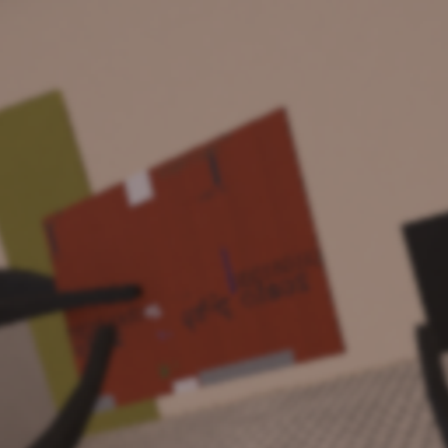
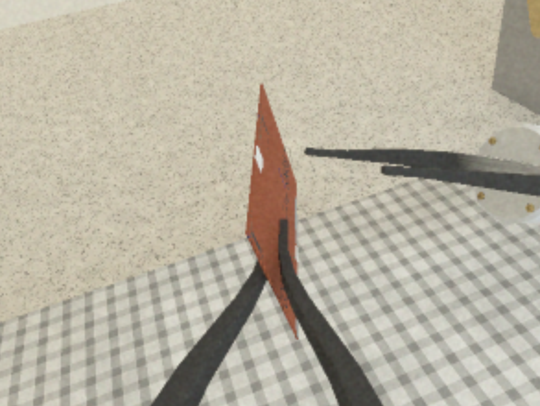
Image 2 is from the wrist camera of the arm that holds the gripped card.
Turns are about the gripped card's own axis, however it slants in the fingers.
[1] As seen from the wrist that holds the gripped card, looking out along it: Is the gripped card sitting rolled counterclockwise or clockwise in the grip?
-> Counterclockwise
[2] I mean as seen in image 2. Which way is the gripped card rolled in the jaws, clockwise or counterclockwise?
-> Counterclockwise
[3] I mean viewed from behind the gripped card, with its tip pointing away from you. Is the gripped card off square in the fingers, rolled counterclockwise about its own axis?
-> Yes
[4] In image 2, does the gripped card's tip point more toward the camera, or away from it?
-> Away
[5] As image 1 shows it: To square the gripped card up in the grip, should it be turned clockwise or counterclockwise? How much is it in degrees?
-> 15 deg counterclockwise
